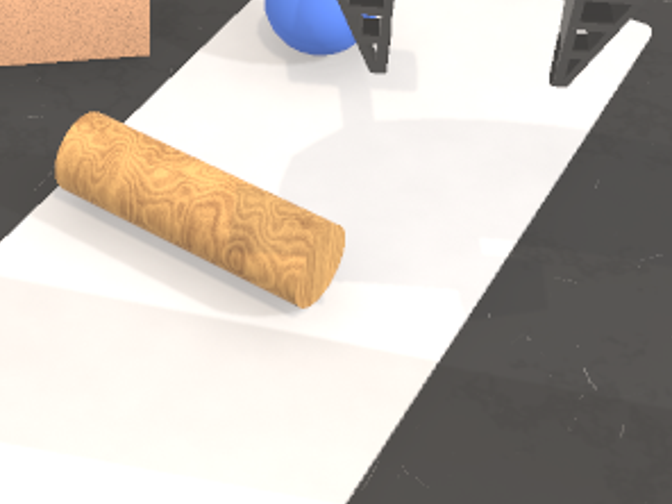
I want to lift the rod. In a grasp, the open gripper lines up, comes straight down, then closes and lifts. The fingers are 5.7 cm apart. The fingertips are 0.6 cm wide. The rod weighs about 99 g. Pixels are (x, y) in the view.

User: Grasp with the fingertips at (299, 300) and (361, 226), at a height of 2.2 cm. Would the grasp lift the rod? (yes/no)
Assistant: no
